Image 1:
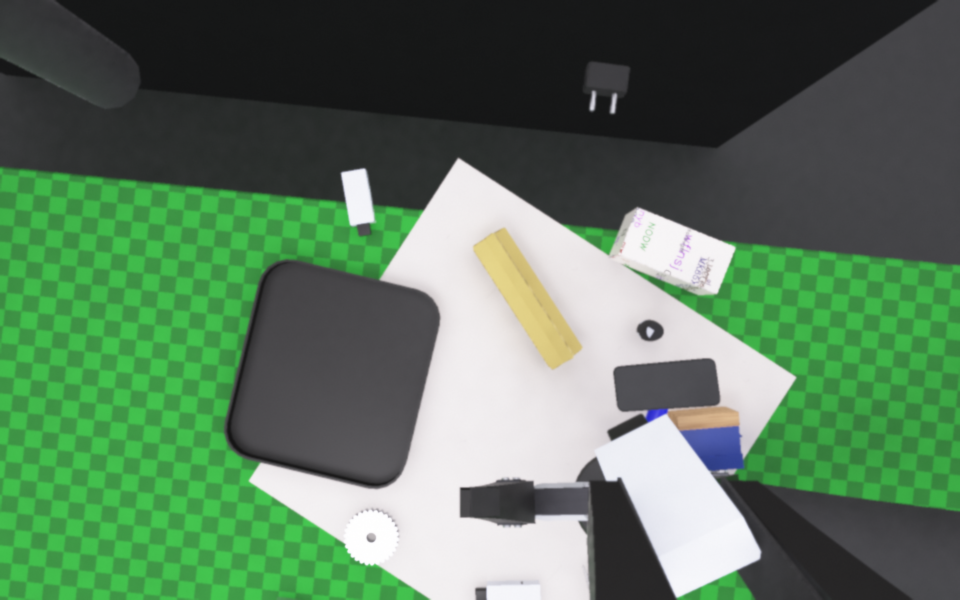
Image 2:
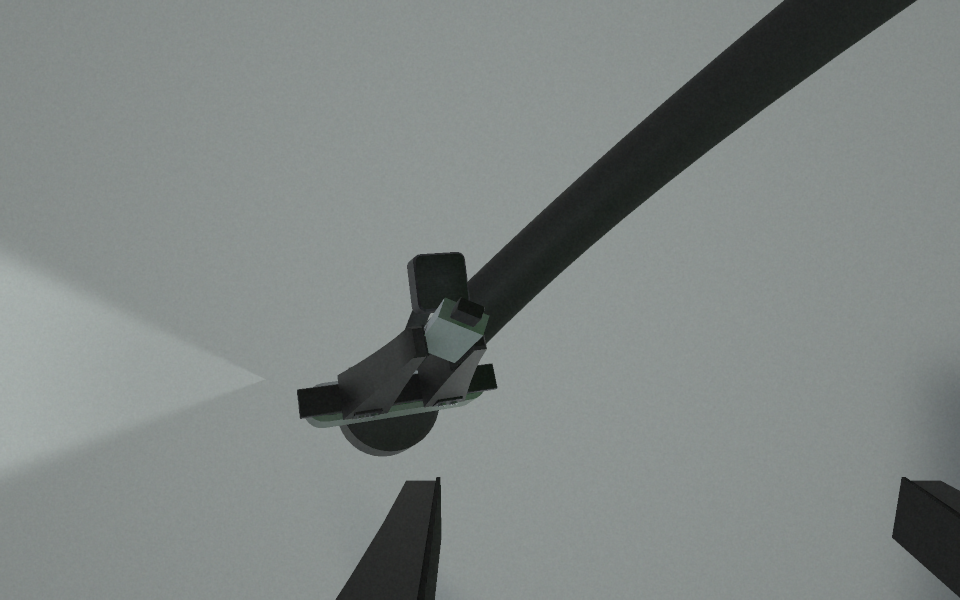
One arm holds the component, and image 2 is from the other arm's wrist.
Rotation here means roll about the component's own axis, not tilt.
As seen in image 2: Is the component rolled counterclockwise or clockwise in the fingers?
clockwise
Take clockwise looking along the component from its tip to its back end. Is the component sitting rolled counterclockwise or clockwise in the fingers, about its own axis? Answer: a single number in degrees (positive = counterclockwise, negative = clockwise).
-29
